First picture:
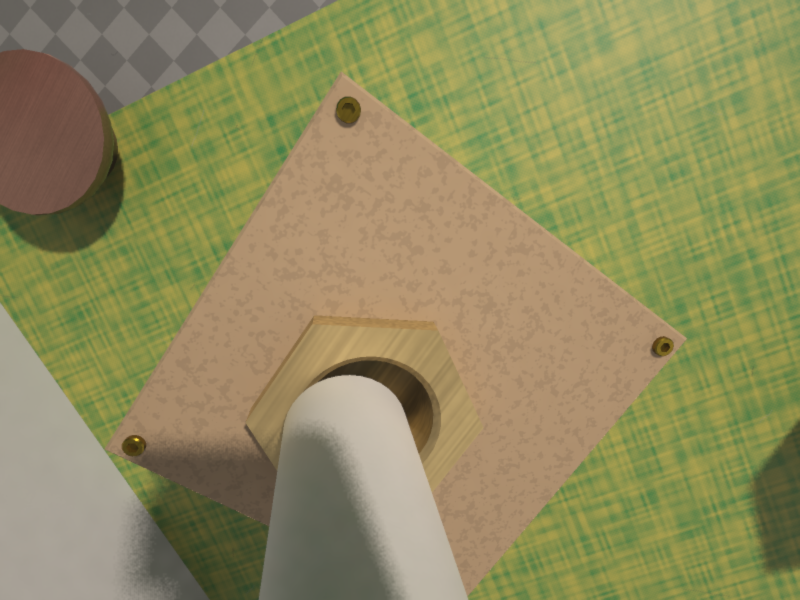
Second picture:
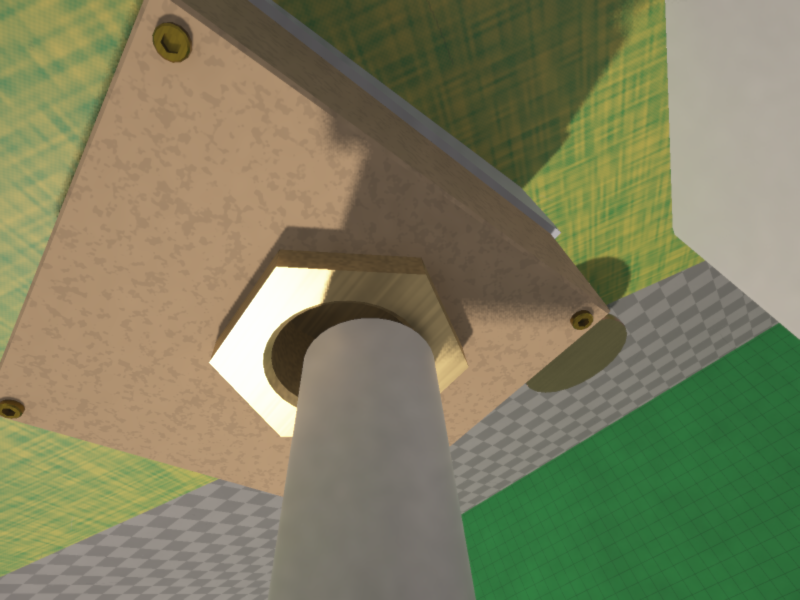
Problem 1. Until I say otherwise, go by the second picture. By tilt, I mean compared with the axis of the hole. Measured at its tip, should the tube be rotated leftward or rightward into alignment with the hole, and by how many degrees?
Leftward, 3°
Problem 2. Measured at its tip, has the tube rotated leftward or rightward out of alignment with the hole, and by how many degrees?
Rightward, 3°
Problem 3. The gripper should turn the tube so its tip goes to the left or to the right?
So the tip goes to the left.
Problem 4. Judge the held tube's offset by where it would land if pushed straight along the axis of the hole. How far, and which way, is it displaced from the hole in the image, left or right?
5.4 mm right
